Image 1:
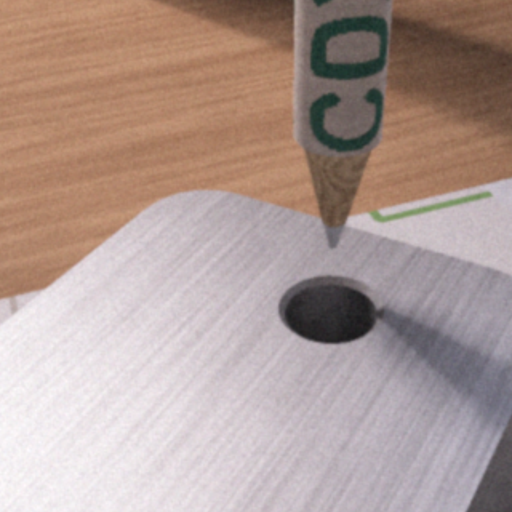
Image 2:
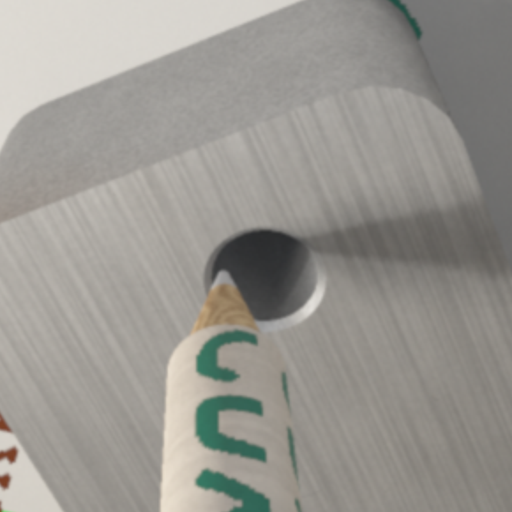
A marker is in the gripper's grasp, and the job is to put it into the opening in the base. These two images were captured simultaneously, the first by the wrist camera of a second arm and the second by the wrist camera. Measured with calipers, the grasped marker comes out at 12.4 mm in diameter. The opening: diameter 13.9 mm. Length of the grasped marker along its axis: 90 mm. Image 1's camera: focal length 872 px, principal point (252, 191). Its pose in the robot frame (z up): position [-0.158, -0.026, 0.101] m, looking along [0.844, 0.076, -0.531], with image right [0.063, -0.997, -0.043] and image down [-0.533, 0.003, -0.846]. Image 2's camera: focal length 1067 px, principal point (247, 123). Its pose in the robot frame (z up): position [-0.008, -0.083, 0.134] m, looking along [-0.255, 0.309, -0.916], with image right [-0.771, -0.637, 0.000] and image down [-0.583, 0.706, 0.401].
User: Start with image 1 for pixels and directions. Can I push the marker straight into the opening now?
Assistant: No. Shift the marker 7.0 mm to the near side. Then guide it straight in.
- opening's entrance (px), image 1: (331, 308)
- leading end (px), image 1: (333, 246)
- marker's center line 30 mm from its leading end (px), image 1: (340, 67)
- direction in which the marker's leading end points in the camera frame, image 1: [0.02, 0.83, 0.55]
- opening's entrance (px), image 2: (264, 280)
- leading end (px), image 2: (223, 275)
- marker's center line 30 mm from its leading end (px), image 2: (228, 439)
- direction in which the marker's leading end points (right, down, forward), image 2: [-0.04, -0.40, 0.92]
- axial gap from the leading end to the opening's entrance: 6.4 mm
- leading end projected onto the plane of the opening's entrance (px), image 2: (224, 248)
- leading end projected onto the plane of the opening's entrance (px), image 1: (332, 279)
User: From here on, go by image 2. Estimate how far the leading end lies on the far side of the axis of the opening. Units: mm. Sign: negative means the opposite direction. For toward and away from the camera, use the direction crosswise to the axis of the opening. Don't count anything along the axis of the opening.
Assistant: -4.7
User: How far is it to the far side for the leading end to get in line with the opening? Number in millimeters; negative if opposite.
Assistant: 4.7
